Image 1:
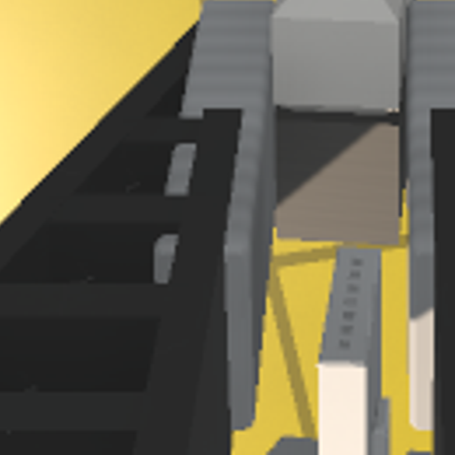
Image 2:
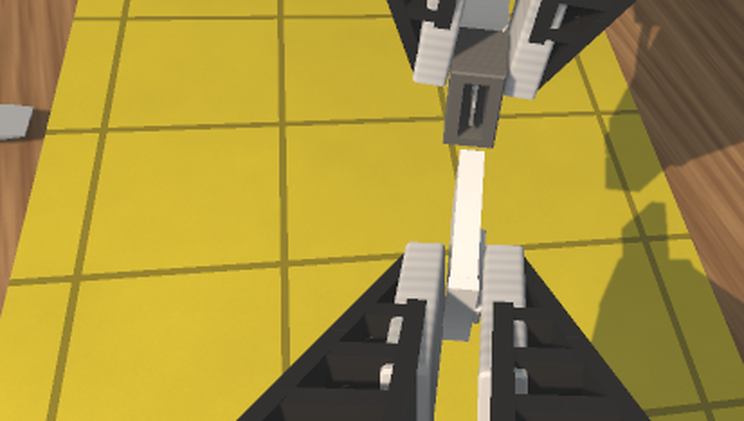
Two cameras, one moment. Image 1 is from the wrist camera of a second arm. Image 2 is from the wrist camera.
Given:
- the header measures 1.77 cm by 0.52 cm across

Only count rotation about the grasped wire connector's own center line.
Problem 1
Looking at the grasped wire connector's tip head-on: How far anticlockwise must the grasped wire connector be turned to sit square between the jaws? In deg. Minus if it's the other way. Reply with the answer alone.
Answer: -5
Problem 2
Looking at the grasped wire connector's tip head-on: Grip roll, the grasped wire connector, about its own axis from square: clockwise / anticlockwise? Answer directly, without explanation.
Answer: Anticlockwise
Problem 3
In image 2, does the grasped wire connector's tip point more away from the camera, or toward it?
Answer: Away
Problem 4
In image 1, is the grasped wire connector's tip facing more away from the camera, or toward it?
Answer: Toward
